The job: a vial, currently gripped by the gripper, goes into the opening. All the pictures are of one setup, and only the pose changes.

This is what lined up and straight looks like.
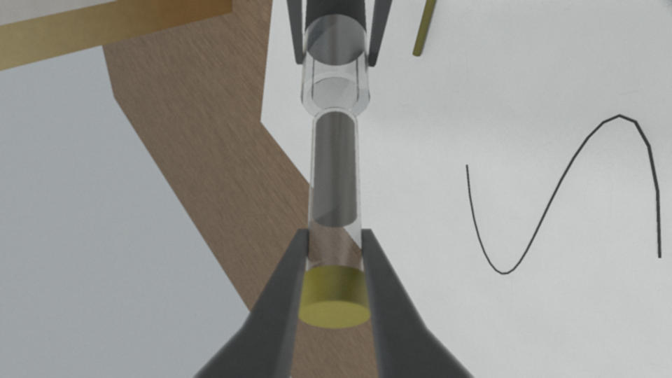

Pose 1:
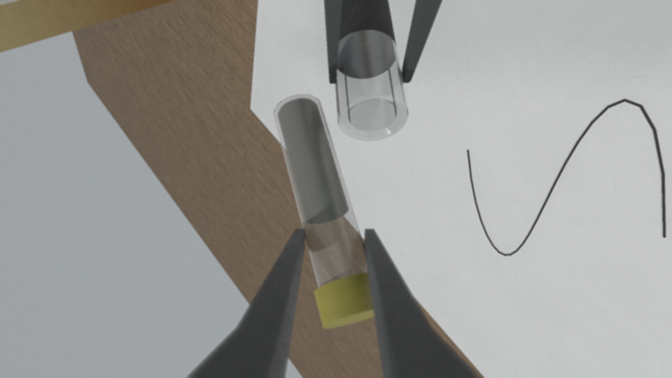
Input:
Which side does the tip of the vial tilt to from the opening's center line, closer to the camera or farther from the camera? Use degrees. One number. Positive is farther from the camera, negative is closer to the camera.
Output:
-11

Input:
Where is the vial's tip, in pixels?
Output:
(296, 106)

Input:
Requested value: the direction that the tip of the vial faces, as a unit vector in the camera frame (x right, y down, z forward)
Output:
[-0.27, -0.89, 0.36]

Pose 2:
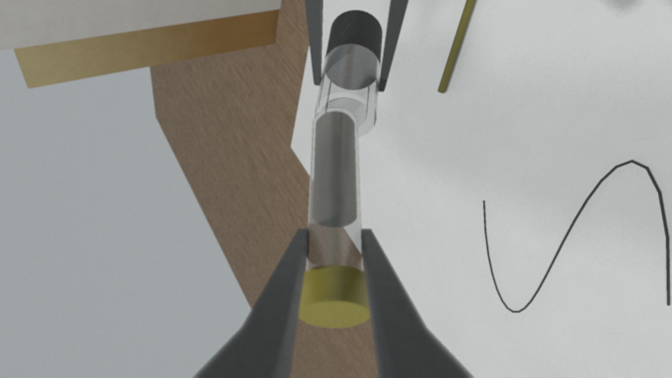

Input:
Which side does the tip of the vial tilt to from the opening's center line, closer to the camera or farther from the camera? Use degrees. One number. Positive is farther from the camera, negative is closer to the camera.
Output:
-3

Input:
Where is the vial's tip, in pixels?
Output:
(335, 121)

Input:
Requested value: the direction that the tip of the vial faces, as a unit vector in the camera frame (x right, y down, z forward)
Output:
[0.00, -0.81, 0.58]

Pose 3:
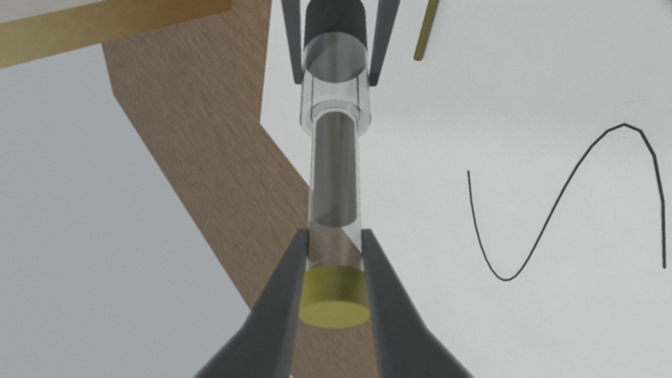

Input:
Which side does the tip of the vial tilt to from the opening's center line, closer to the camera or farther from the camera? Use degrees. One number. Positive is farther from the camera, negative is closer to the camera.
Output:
0

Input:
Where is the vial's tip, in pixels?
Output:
(335, 121)

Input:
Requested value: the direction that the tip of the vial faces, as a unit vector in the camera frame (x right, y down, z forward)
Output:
[0.00, -0.81, 0.58]

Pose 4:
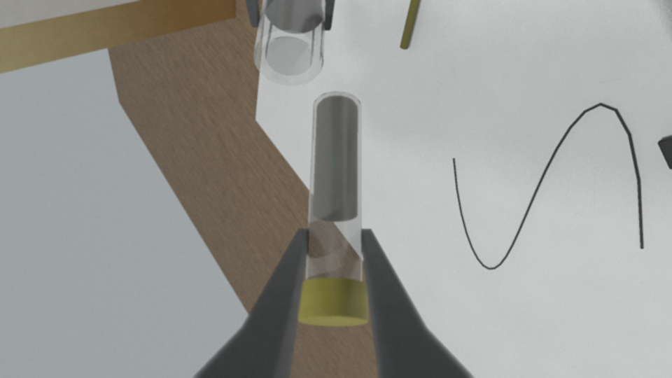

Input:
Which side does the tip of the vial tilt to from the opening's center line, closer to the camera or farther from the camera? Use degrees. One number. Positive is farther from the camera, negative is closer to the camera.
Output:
-14

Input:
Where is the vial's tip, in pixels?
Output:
(337, 103)

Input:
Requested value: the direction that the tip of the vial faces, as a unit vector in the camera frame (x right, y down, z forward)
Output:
[0.02, -0.92, 0.39]

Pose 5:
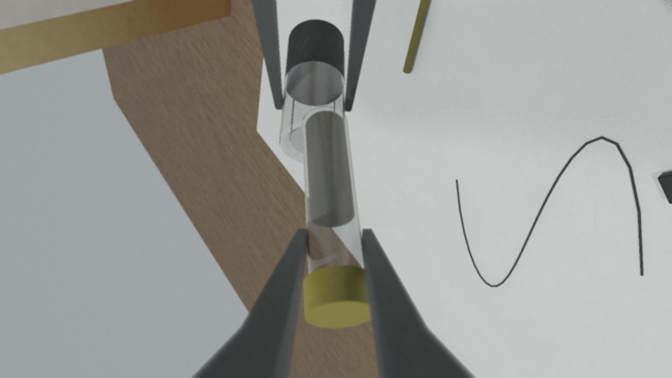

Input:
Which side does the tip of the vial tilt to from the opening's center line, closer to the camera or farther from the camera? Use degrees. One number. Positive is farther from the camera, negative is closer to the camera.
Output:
0

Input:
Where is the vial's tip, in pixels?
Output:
(324, 121)

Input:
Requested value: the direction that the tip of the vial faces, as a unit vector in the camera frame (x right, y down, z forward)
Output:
[-0.07, -0.82, 0.57]

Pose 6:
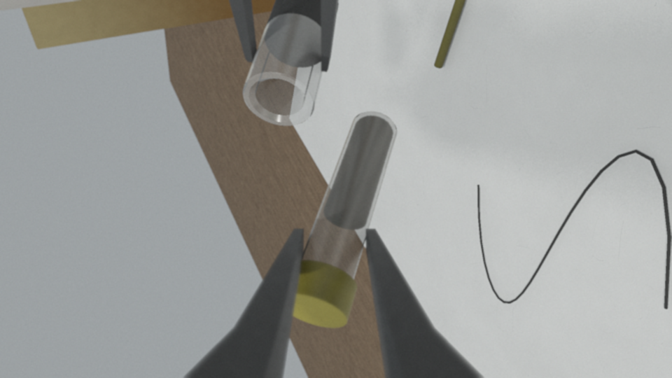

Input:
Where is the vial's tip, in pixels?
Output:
(375, 126)

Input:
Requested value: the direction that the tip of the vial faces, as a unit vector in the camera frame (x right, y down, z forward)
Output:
[0.28, -0.77, 0.57]

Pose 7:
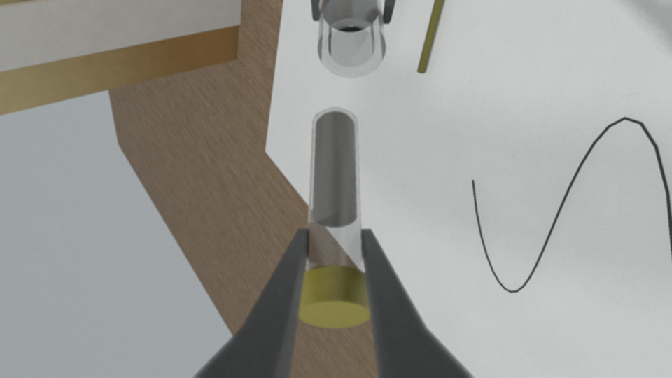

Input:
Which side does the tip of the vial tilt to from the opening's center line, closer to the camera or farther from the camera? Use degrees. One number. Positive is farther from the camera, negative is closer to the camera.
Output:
-6

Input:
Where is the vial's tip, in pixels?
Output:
(335, 121)

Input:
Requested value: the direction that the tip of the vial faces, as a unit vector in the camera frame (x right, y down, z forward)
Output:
[0.00, -0.81, 0.58]
